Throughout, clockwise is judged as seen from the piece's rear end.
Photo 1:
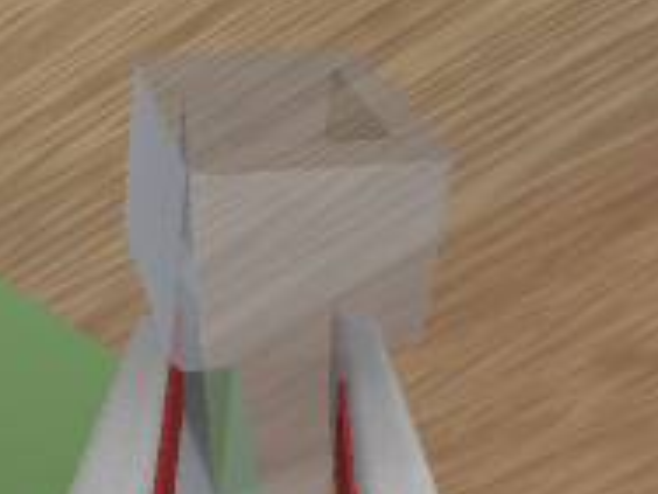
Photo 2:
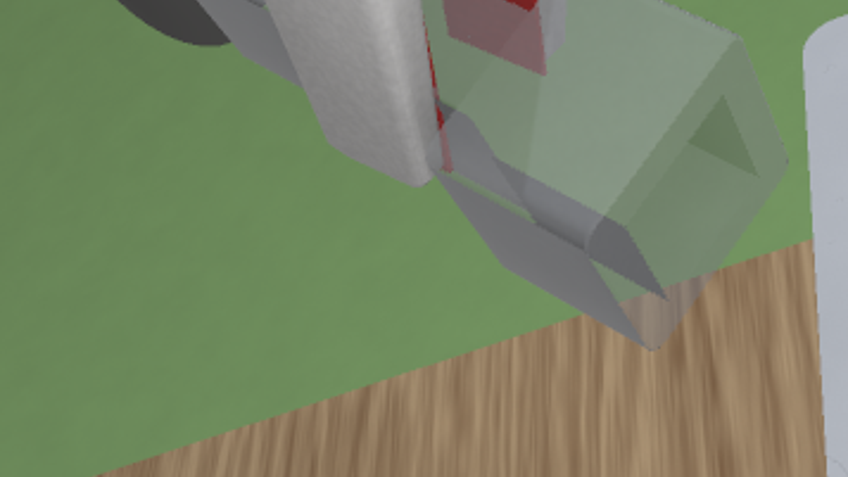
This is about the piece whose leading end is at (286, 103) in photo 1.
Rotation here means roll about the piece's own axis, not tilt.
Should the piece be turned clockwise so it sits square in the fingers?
no
